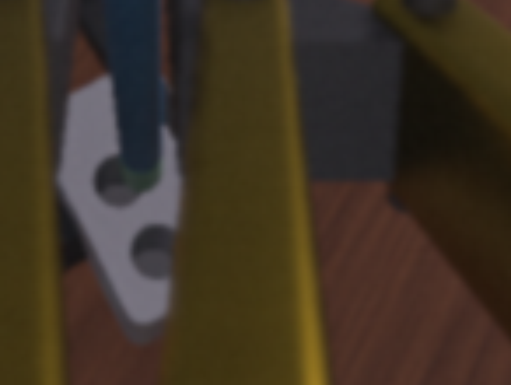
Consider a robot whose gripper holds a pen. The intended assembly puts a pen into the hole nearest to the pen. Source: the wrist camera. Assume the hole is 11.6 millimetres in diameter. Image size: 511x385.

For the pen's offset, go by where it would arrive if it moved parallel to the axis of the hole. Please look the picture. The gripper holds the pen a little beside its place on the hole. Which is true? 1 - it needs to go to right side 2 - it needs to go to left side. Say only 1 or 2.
2
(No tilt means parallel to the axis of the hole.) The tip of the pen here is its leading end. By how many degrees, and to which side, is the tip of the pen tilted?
2° to the right
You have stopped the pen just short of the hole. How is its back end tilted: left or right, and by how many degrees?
Left, 2°
